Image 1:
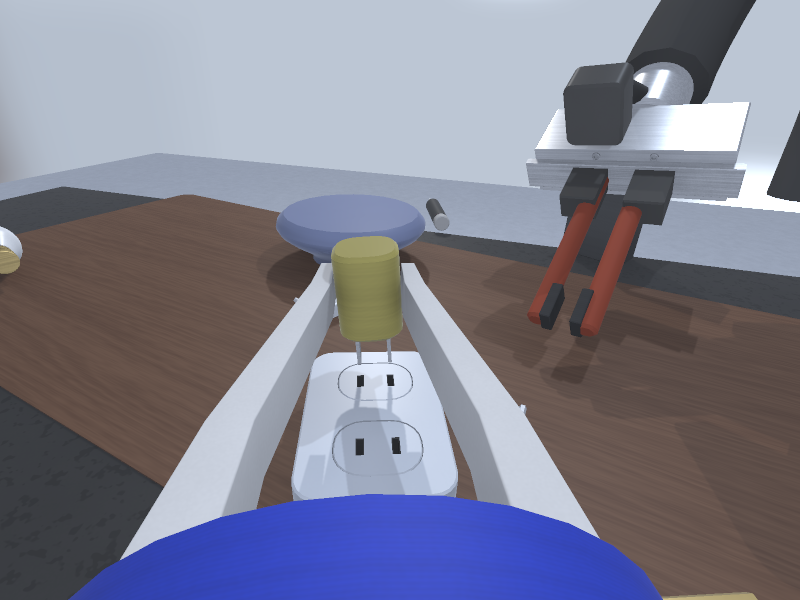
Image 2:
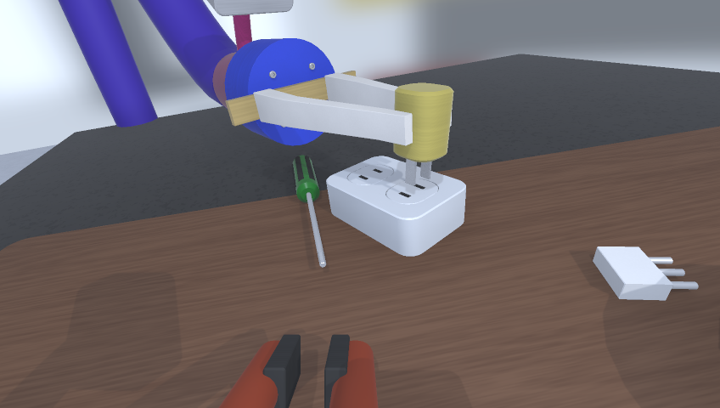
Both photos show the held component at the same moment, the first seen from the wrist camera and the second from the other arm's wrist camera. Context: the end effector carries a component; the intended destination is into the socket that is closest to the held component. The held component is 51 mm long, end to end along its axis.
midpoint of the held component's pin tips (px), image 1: (374, 359)
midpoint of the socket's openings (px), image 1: (375, 380)
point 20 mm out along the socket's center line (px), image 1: (375, 340)
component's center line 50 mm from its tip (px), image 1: (364, 248)
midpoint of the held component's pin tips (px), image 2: (417, 180)
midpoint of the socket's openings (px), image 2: (412, 190)
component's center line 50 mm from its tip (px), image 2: (423, 88)
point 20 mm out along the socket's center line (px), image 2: (411, 158)
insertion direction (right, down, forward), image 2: [0.10, 0.86, 0.50]
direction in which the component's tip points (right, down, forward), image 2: [0.02, 0.88, 0.48]
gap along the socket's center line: 7.6 mm
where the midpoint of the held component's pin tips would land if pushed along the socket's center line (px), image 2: (418, 192)
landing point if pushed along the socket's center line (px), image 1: (374, 374)
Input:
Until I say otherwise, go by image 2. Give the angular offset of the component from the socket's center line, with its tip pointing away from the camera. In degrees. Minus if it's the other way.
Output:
-2
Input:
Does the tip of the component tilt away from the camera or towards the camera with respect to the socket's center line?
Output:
towards
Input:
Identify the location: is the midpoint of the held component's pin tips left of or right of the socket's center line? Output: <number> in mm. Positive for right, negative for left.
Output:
+3.3
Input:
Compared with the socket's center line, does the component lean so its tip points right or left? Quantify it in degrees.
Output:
left, 4°
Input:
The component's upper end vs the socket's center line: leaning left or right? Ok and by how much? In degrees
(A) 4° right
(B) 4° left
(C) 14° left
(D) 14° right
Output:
A
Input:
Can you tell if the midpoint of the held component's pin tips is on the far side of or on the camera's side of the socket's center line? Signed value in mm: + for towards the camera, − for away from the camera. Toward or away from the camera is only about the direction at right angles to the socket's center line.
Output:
+2.7
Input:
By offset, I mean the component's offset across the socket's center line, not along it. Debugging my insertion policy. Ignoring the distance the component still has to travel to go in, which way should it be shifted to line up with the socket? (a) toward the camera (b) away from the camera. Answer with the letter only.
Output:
b
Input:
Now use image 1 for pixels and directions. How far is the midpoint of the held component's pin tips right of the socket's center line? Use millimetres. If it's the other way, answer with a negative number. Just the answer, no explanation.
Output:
-0.3
